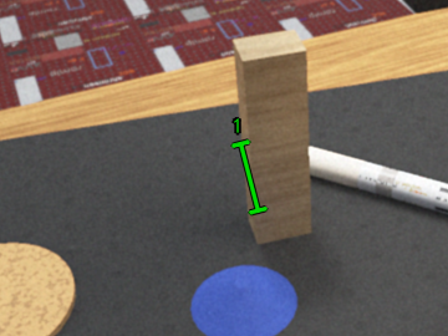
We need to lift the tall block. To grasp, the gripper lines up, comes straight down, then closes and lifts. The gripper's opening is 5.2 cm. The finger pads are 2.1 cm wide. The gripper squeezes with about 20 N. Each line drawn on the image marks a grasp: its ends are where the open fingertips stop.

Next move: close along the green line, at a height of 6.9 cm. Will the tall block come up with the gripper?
No.
